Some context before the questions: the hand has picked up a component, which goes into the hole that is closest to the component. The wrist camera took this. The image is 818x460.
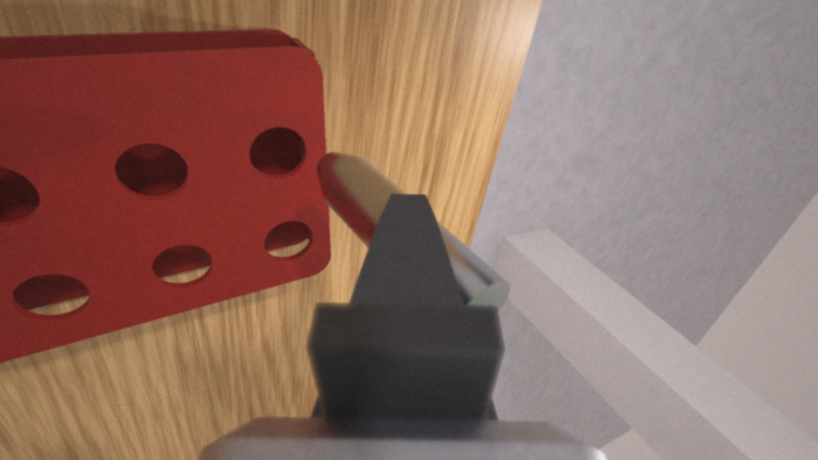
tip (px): [331, 166]
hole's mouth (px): [279, 153]
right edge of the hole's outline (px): [306, 147]
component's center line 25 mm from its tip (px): [364, 198]
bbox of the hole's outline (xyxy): [249, 127, 306, 179]
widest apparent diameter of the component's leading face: 32 px
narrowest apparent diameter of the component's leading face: 24 px
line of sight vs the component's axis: 42 deg
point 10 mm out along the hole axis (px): [284, 163]
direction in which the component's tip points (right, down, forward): [-0.60, -0.57, 0.56]
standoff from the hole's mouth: 43.5 mm
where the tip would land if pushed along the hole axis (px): [300, 125]
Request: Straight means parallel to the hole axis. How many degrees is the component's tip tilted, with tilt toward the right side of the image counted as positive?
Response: -9°
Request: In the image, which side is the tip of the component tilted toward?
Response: Left
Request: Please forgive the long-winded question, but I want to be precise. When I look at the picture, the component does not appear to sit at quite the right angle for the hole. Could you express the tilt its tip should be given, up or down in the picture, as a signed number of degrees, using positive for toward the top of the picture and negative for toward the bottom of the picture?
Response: -5°
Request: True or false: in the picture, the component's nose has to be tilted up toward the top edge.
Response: False
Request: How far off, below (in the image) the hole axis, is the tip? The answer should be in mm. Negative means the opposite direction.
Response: -12.1
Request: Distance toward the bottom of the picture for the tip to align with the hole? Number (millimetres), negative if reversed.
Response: 12.1
